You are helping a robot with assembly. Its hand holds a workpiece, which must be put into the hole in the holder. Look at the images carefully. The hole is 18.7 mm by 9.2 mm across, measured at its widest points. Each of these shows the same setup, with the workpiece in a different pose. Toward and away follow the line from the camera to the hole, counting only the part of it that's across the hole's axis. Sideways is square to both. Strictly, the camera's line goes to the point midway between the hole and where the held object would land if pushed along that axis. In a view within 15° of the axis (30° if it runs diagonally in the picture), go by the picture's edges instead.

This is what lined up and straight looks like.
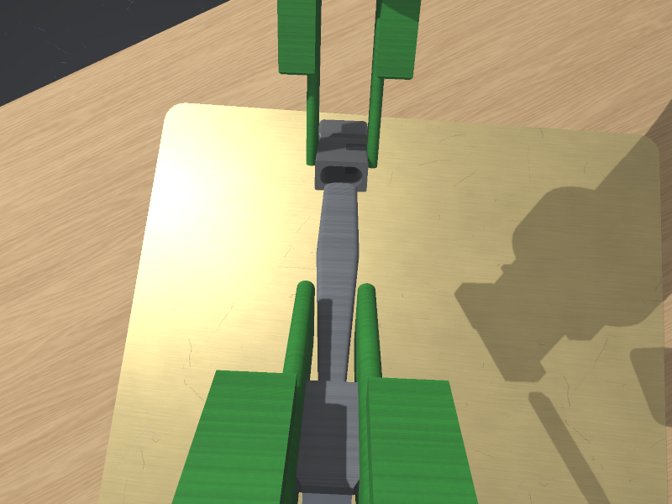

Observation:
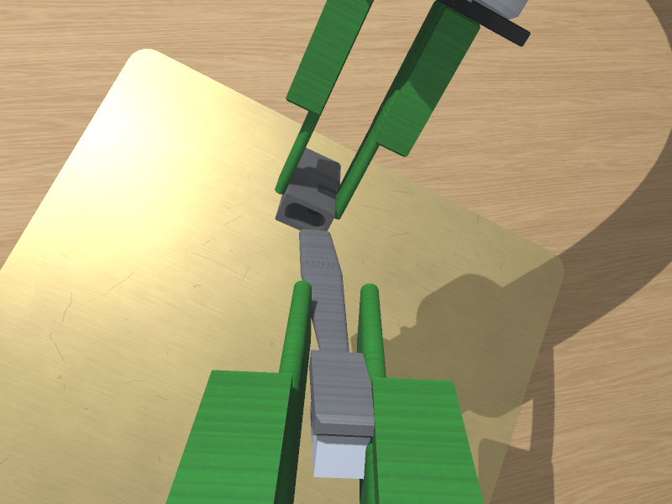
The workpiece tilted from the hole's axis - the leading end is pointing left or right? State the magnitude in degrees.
left, 4°
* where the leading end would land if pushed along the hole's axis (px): [314, 230]
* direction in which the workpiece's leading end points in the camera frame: [-0.08, -0.26, 0.96]

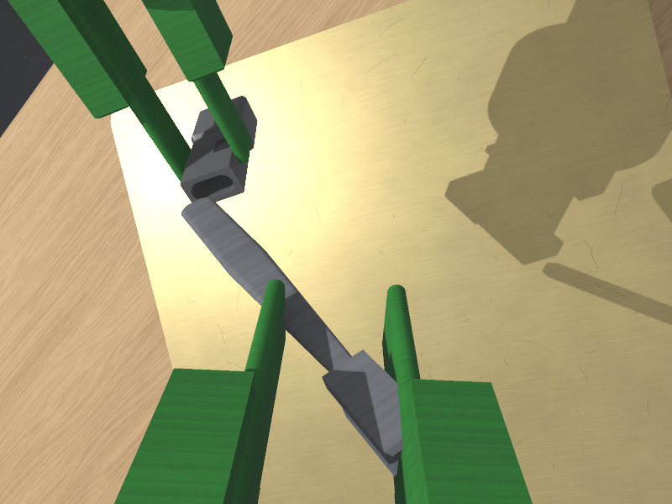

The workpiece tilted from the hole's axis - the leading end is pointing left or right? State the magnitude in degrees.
left, 20°
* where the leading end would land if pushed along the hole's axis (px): [197, 192]
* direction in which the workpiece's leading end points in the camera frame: [-0.49, -0.38, 0.79]

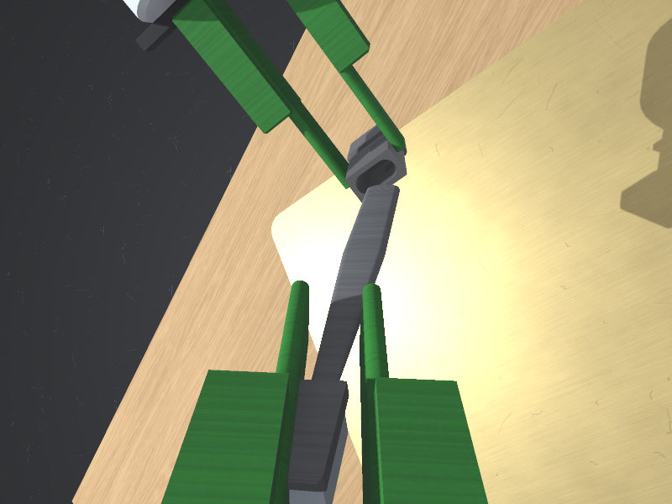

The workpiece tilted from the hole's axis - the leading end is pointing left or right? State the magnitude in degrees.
right, 6°
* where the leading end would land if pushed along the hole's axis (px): [384, 185]
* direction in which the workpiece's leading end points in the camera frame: [0.19, -0.47, 0.86]

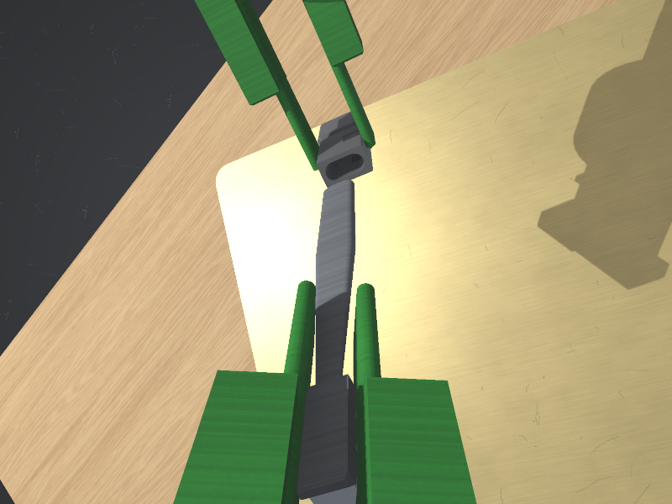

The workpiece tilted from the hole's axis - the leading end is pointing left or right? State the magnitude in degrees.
0°
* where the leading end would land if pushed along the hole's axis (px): [340, 167]
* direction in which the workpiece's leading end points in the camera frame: [0.02, -0.48, 0.88]

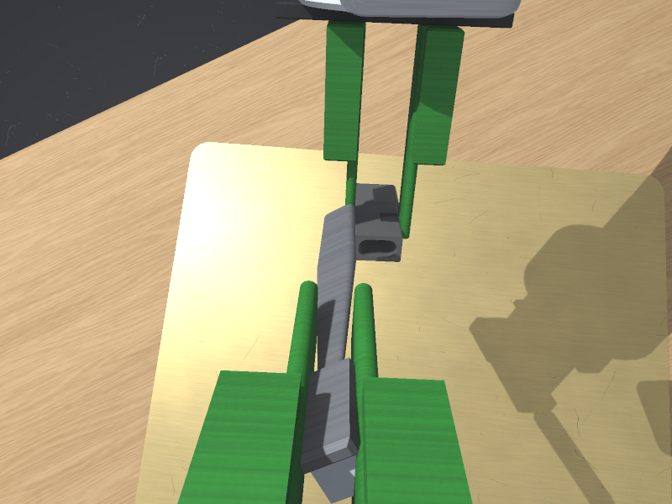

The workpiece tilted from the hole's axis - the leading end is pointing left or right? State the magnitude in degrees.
0°
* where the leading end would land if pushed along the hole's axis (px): [340, 197]
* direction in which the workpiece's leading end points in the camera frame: [0.02, -0.36, 0.93]
